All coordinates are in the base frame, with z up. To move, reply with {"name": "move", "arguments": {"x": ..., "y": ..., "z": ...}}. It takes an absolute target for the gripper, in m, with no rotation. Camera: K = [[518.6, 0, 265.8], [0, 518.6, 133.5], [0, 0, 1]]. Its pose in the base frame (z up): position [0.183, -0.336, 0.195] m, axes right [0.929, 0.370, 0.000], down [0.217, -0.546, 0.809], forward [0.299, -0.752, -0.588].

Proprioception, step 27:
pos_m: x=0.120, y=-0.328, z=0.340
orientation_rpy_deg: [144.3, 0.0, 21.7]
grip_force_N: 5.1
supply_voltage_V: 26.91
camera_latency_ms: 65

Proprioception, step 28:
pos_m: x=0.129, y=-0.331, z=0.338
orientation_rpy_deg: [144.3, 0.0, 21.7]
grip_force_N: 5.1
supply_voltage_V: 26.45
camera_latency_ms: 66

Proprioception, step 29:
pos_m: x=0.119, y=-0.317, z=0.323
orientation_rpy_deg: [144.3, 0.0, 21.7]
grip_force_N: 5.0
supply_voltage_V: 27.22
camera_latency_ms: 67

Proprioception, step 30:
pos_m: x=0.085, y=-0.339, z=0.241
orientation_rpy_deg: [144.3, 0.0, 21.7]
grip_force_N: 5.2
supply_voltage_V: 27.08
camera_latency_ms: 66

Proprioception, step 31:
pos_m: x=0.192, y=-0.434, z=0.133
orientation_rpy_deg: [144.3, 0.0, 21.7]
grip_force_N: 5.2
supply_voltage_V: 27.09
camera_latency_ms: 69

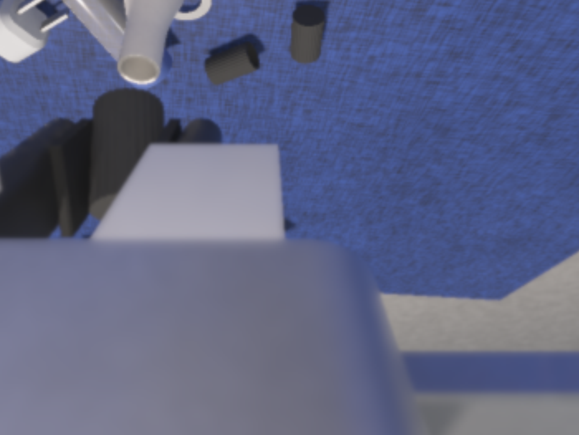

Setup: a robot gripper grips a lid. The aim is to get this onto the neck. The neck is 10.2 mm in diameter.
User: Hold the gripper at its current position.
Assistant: {"name": "move", "arguments": {"x": 0.192, "y": -0.434, "z": 0.133}}

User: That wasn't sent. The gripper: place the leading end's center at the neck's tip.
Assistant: {"name": "move", "arguments": {"x": 0.193, "y": -0.435, "z": 0.120}}

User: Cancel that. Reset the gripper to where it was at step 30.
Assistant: {"name": "move", "arguments": {"x": 0.085, "y": -0.339, "z": 0.241}}
